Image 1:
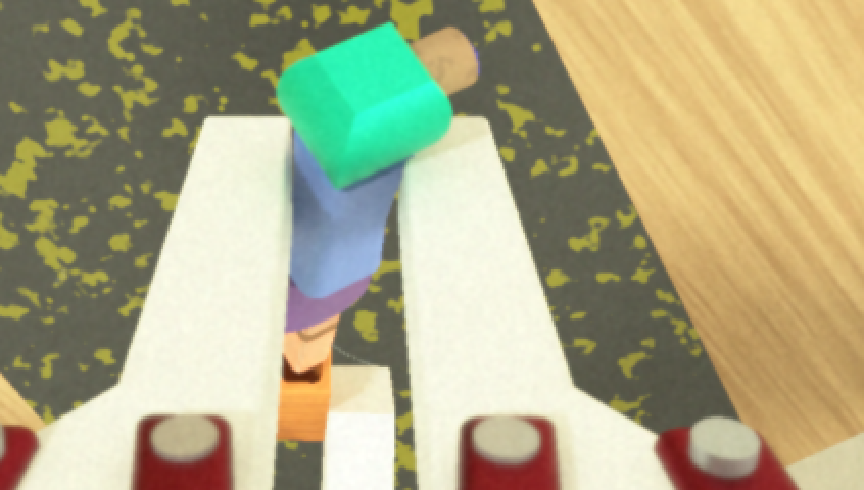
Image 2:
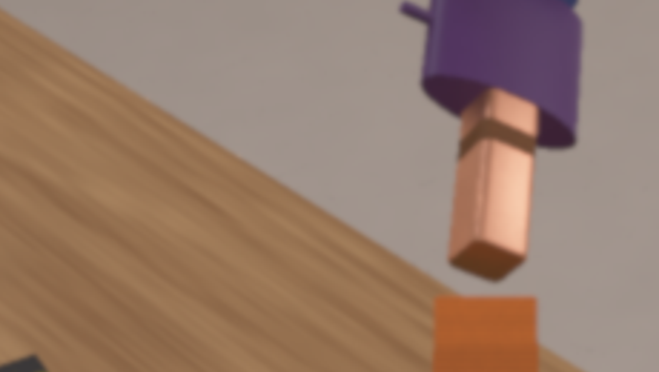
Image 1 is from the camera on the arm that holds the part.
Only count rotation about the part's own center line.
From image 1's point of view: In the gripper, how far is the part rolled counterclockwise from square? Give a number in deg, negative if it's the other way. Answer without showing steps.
32
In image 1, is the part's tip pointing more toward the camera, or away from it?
away
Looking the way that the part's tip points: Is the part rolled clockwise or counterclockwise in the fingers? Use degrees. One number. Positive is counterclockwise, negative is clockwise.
32
